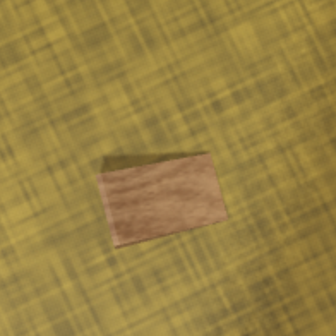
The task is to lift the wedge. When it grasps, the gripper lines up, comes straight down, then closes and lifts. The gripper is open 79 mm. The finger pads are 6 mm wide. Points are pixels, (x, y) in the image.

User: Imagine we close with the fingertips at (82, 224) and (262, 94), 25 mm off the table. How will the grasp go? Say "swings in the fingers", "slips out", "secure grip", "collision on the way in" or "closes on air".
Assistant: closes on air
